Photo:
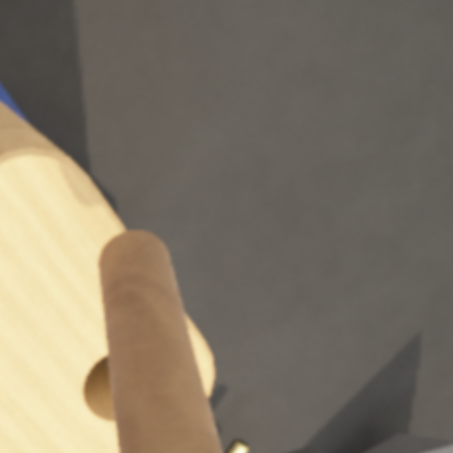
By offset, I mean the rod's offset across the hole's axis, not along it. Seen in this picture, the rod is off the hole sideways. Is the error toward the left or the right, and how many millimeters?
Toward the left, 1.7 mm
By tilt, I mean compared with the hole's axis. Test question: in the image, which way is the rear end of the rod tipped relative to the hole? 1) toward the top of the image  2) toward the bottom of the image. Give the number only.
2
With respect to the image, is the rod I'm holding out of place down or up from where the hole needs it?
up
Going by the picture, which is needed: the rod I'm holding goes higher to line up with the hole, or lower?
lower
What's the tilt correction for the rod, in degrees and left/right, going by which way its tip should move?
14° left
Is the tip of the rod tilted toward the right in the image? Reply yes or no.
yes
